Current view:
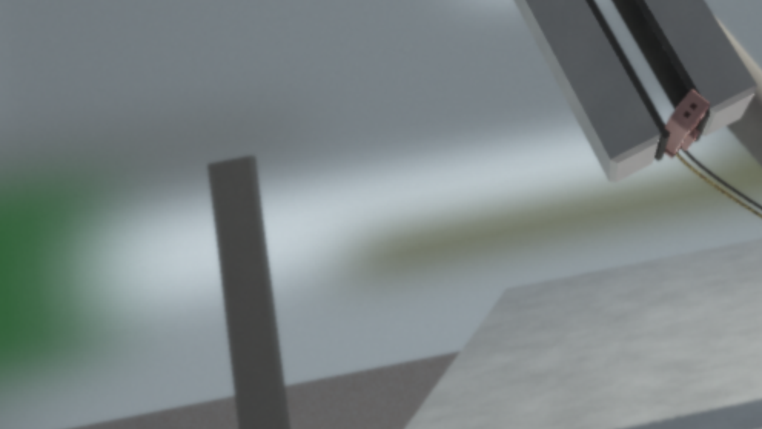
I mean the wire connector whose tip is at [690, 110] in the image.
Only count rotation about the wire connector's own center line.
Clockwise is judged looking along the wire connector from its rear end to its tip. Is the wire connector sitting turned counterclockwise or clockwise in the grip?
Clockwise
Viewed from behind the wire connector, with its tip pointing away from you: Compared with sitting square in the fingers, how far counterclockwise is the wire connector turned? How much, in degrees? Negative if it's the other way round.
-22.9
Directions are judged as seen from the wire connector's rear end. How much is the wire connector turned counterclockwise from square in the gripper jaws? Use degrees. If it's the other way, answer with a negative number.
-22.9
